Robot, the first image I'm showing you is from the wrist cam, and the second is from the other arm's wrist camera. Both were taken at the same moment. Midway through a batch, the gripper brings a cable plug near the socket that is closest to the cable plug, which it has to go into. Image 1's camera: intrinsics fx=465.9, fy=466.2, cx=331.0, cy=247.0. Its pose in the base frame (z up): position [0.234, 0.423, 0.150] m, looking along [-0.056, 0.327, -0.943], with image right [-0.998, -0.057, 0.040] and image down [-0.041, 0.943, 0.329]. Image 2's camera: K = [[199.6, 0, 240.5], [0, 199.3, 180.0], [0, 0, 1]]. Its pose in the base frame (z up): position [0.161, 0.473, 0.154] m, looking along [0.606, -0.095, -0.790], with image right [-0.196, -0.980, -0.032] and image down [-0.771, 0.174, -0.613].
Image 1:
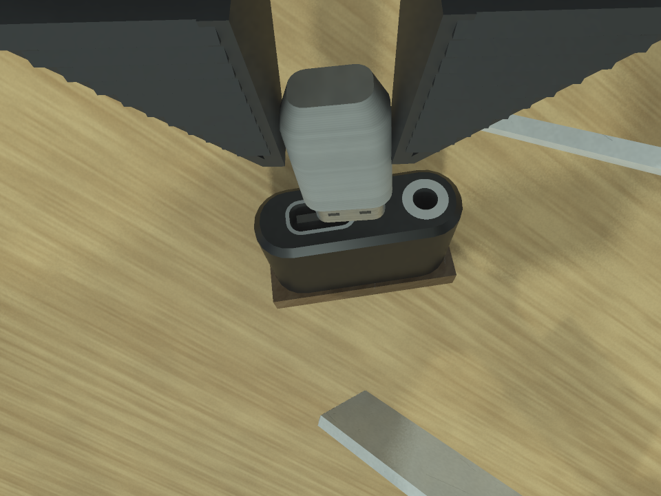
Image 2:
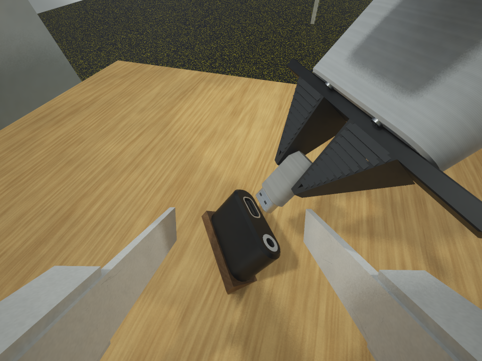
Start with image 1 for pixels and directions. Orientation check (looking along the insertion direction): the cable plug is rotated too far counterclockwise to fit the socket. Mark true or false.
False
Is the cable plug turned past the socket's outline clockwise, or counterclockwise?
clockwise
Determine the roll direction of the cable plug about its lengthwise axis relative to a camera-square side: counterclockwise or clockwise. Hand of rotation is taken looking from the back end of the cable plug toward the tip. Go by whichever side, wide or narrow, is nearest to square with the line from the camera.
Clockwise
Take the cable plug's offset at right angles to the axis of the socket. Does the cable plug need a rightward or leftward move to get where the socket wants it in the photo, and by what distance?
Leftward, 7.7 mm
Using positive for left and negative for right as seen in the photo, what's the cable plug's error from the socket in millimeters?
-7.7 mm
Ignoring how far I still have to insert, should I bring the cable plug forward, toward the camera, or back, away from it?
I should bring it back.
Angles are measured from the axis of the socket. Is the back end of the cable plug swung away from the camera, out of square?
Yes
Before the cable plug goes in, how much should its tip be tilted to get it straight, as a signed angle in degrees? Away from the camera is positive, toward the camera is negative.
+2°
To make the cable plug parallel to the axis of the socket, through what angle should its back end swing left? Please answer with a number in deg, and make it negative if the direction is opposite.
-3
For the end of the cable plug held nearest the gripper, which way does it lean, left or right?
left
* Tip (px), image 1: [350, 206]
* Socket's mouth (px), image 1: [320, 214]
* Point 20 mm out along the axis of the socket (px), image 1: [312, 173]
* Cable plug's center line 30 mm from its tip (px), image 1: [335, 121]
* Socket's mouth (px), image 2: [251, 207]
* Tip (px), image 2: [263, 203]
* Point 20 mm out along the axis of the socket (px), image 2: [270, 188]
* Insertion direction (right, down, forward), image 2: [-0.61, 0.67, 0.43]
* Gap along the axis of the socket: 12.5 mm
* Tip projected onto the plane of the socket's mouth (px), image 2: [250, 215]
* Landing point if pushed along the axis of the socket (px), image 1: [352, 229]
